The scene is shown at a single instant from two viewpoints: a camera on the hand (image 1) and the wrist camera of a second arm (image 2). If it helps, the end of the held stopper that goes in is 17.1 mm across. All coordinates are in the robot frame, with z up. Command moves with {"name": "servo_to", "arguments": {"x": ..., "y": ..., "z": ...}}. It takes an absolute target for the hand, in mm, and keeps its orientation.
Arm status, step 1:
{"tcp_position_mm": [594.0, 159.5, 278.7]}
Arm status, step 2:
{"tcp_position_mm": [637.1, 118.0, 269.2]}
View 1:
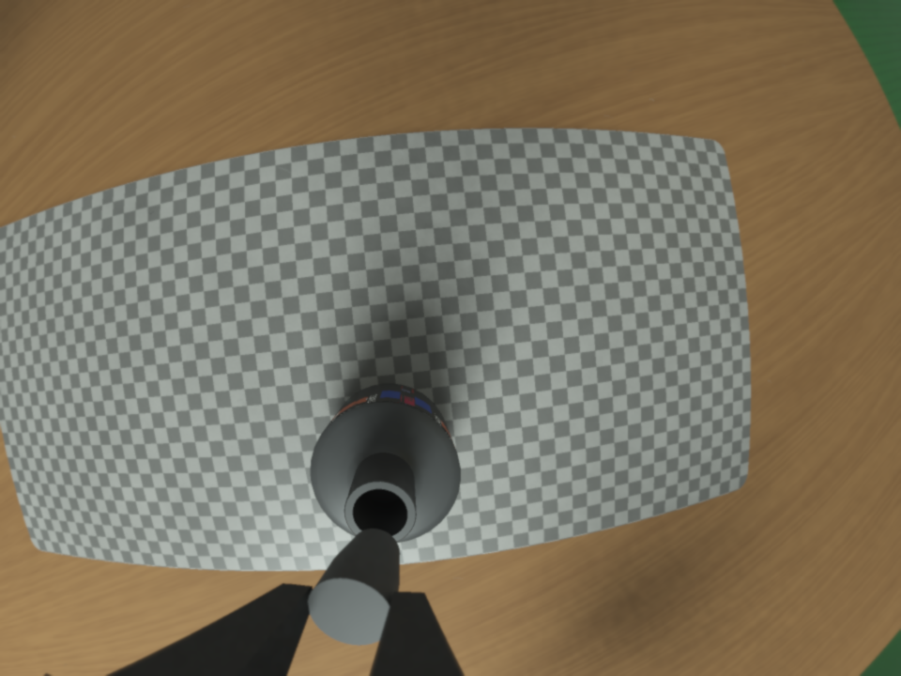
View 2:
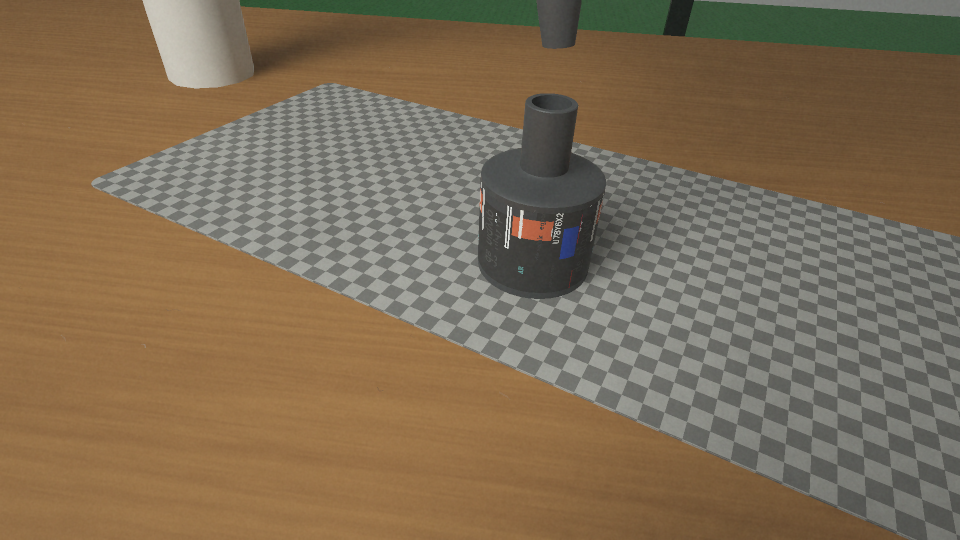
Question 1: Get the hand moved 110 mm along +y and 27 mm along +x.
{"name": "servo_to", "arguments": {"x": 664.1, "y": 228.0, "z": 269.2}}
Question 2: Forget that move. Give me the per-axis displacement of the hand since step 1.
[43.1, -41.5, -9.5]
